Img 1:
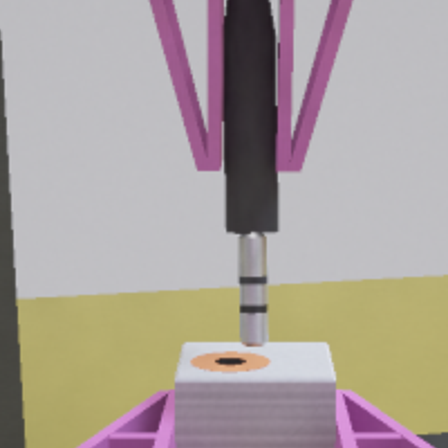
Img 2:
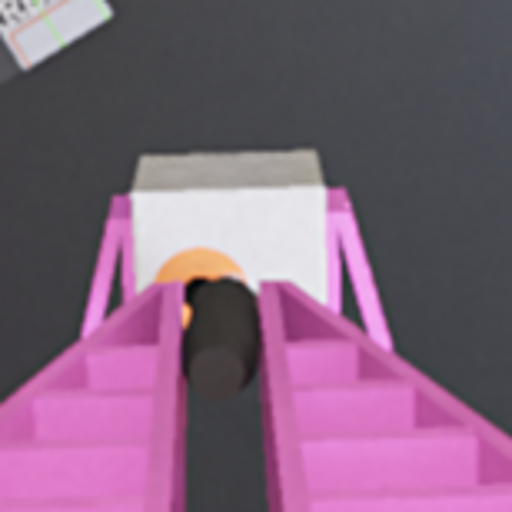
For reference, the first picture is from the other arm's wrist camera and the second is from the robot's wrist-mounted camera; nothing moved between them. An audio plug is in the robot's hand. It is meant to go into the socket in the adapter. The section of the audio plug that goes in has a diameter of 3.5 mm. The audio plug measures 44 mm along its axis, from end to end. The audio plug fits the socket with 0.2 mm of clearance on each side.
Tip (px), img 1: (254, 345)
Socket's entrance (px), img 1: (230, 361)
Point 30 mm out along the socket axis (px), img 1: (229, 115)
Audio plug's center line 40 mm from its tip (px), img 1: (248, 13)
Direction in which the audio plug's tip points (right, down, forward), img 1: [0.02, 0.99, 0.15]
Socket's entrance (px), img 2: (200, 294)
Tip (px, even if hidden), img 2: (229, 288)
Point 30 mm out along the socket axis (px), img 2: (194, 384)
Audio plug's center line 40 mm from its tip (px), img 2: (218, 363)
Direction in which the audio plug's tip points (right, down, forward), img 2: [0.03, -0.12, 0.99]
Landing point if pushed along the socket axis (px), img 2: (229, 283)
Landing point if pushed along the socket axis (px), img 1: (254, 359)

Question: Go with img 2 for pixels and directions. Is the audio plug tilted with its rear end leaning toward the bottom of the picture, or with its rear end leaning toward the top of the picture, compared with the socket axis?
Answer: Up

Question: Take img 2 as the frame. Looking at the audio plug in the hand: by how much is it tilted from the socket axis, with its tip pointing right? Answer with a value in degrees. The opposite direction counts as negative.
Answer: 1.2

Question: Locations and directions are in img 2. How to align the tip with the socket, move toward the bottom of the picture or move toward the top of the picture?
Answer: Down

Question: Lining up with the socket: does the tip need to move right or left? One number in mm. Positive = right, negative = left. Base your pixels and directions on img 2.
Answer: -2.9

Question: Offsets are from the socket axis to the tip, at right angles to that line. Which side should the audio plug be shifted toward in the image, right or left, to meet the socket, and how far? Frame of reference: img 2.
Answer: Left, 2.9 mm

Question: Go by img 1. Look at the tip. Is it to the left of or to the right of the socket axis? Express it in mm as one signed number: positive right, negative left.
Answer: 3.0

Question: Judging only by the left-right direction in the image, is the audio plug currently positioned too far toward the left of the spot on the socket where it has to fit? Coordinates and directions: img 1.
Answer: No

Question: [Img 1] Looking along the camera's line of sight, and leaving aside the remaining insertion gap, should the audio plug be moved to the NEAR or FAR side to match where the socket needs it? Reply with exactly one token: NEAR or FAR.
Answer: NEAR

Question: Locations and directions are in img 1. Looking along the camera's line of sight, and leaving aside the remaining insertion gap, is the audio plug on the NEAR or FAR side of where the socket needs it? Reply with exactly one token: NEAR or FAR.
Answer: FAR

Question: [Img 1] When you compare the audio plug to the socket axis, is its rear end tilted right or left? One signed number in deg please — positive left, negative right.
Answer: 0.9

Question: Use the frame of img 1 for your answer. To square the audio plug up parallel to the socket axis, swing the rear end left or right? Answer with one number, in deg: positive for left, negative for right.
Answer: -0.9
